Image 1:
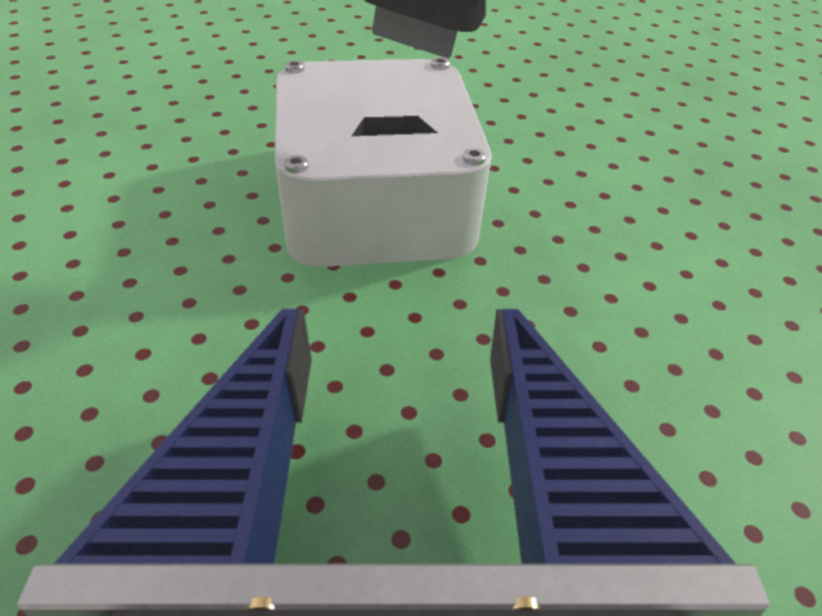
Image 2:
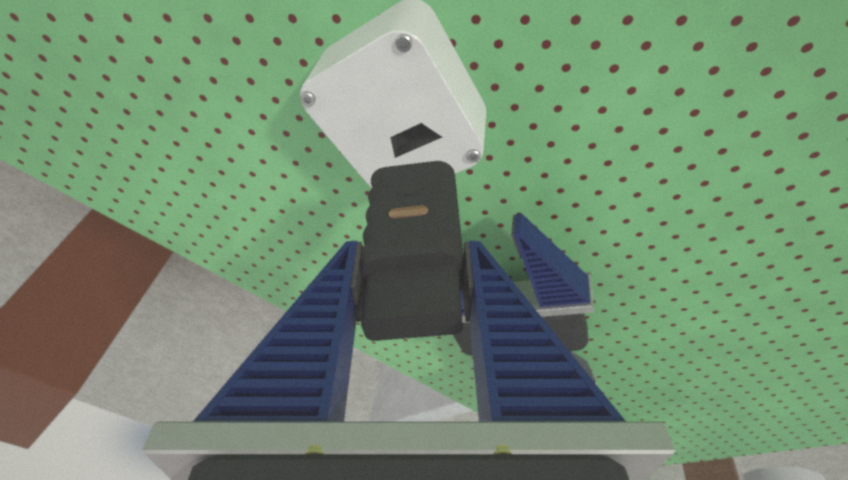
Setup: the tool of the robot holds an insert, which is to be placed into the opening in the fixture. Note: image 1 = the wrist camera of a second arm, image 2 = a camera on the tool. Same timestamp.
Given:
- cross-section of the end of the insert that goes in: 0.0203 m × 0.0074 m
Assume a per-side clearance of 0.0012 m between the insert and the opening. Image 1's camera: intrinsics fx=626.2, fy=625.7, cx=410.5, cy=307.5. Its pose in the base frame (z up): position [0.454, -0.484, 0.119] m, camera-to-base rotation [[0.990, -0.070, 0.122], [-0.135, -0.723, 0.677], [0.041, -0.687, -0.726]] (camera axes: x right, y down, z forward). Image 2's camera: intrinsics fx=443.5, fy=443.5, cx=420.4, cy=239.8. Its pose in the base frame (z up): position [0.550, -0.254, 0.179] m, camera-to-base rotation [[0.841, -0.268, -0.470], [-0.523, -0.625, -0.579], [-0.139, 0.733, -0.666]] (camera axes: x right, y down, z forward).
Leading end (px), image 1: [414, 41]
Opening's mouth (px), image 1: [393, 125]
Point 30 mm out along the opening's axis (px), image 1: [395, 12]
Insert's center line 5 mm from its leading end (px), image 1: [418, 21]
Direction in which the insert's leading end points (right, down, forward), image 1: [-0.20, 0.69, 0.69]
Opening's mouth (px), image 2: [411, 139]
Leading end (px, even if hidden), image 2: [414, 174]
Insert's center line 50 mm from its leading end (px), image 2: [413, 274]
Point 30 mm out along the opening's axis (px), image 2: [399, 187]
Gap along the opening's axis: 23.5 mm
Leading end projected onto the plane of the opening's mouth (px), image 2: [423, 137]
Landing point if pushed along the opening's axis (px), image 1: [410, 127]

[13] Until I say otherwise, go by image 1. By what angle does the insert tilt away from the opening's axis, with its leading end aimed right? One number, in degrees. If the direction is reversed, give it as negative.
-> -9

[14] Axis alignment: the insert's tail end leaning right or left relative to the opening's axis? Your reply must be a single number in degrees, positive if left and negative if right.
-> -9

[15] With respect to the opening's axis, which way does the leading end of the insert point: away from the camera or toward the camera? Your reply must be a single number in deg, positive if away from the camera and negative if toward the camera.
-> -1

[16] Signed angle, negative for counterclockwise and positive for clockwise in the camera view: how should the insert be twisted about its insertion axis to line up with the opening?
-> -23°

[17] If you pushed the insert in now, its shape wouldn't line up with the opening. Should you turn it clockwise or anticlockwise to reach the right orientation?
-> Turn it anticlockwise.

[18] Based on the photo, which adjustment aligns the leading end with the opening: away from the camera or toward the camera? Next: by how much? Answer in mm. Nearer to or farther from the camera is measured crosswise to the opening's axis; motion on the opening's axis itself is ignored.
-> Away, 0.7 mm

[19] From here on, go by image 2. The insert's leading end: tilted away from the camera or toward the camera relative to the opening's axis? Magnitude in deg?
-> Away, 7 deg

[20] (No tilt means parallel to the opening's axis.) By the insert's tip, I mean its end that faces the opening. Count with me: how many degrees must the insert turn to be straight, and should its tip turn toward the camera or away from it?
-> 7 degrees, toward the camera.
